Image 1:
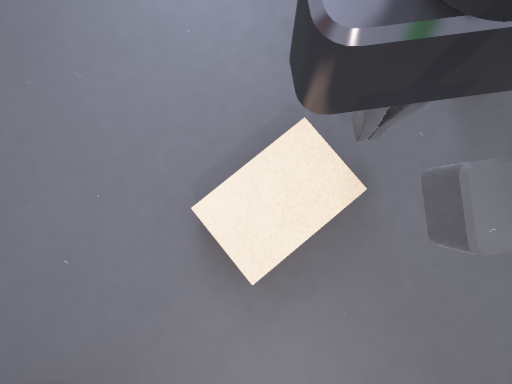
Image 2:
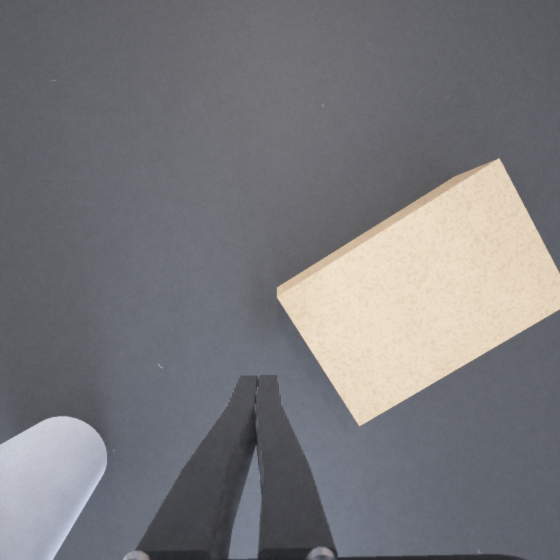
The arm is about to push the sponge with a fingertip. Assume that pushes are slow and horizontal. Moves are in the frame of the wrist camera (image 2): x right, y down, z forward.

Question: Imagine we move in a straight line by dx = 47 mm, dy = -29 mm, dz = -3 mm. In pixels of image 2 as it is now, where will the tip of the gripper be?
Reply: (362, 332)

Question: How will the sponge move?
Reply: It slides along with almost no turn.

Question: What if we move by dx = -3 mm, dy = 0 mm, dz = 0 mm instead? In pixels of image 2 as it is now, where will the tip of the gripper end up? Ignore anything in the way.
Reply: (251, 394)
